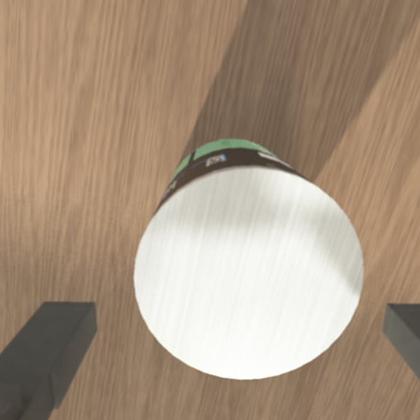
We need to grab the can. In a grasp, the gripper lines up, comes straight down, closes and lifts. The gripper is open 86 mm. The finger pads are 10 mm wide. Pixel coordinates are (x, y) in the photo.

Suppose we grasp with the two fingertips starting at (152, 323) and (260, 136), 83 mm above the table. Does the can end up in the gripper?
Yes.
